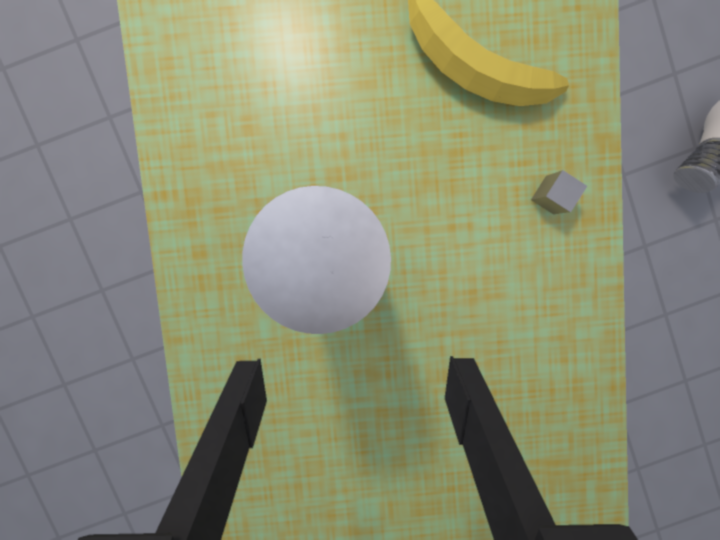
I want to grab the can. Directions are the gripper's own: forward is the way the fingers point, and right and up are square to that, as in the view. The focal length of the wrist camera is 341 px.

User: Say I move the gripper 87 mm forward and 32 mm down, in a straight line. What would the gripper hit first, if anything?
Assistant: Nothing

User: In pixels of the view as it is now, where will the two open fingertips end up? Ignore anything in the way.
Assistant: [304, 318] and [405, 317]

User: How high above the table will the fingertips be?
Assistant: 53 mm

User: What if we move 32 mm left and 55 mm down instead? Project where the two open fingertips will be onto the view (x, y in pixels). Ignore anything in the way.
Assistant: [201, 487] and [354, 484]

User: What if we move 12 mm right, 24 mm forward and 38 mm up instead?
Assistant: [303, 247] and [476, 246]

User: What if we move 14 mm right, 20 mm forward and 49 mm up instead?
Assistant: [303, 219] and [489, 218]

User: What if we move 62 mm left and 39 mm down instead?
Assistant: [110, 462] and [272, 459]

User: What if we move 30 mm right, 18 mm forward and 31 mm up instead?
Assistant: [354, 273] and [531, 271]

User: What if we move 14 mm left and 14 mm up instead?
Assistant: [215, 345] and [408, 343]

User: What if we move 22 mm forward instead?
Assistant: [277, 340] and [432, 338]
